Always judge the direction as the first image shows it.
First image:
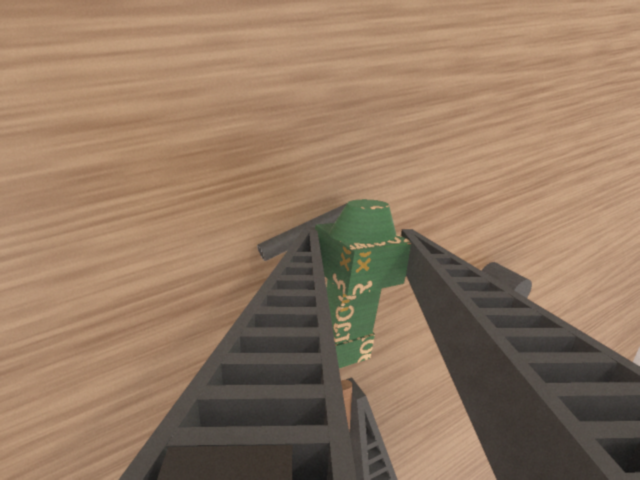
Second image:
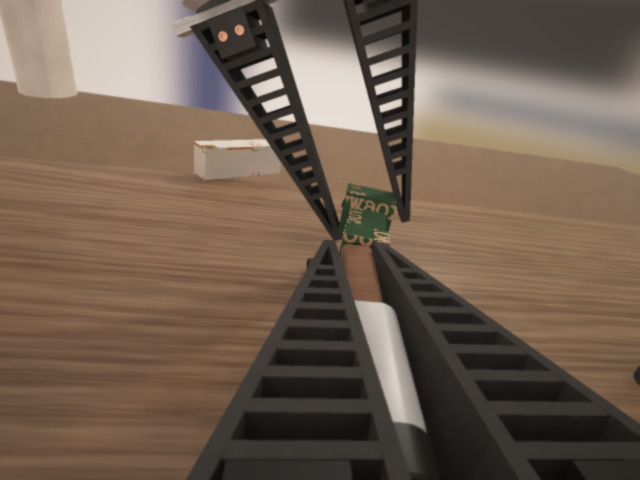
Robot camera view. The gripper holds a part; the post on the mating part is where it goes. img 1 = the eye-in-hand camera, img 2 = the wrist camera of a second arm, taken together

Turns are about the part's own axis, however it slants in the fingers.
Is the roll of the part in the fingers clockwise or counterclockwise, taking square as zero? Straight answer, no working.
Counterclockwise
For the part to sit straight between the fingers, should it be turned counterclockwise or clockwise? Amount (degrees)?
28.1° clockwise
